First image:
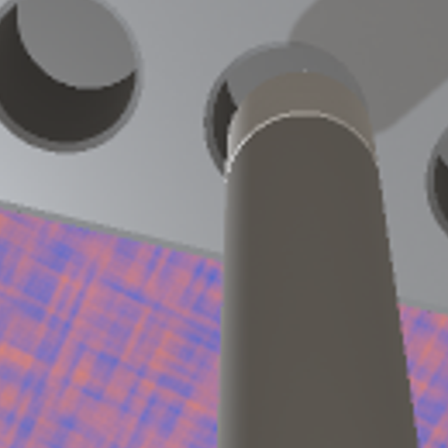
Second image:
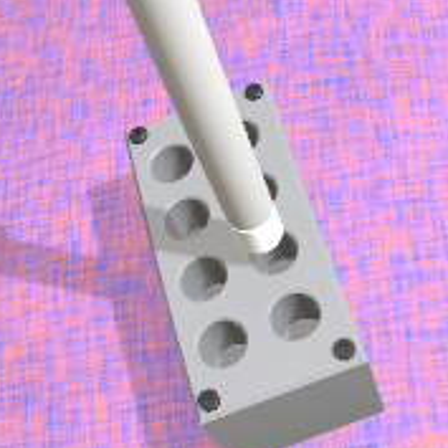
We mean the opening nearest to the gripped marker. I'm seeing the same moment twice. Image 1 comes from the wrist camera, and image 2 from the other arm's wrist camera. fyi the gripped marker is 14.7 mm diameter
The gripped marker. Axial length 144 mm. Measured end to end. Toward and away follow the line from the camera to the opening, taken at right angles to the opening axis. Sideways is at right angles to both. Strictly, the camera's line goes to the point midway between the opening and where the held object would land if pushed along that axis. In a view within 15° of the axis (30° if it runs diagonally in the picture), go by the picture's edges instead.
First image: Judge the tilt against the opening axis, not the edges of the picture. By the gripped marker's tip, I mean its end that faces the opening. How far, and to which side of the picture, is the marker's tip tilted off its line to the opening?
3° to the left
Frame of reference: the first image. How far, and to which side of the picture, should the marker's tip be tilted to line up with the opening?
3° to the right
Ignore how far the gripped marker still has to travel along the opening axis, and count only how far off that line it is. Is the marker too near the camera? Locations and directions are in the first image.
Yes
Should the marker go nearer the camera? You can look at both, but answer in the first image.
No
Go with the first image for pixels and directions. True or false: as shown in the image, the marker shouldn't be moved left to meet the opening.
False
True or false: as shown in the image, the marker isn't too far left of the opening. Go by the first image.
True
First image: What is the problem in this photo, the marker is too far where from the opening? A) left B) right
B
